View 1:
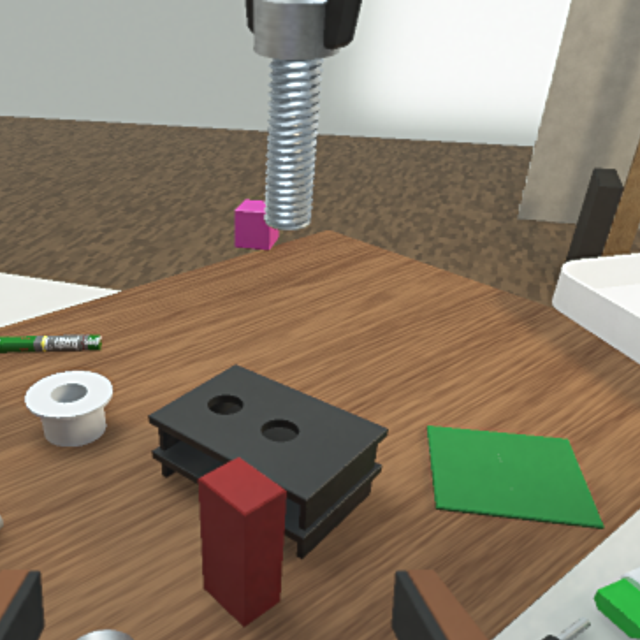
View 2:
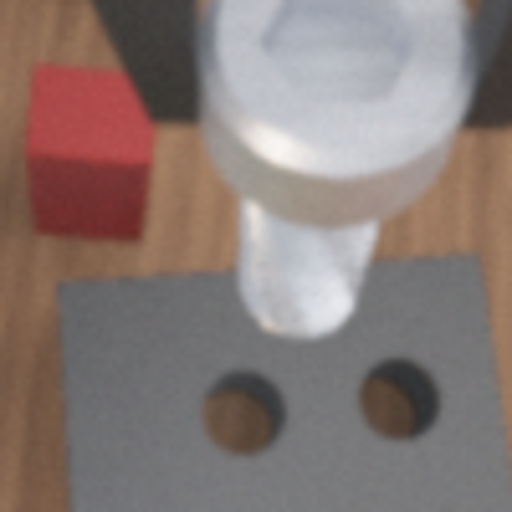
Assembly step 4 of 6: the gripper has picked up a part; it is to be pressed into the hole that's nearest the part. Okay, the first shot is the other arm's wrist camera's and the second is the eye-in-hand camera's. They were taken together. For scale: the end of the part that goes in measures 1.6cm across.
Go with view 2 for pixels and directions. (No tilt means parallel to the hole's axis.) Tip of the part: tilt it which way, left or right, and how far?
5° to the left
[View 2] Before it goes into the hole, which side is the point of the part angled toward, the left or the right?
It's angled toward the right.
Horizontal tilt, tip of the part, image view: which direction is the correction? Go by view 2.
Left
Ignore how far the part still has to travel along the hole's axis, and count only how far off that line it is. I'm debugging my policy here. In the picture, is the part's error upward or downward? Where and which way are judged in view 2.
Upward
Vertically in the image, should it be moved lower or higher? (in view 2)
Lower
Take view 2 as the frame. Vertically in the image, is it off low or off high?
High
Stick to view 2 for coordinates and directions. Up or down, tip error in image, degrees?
Down 5°
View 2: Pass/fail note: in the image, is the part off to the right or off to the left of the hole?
Off to the left
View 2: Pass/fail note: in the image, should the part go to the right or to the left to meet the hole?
To the right
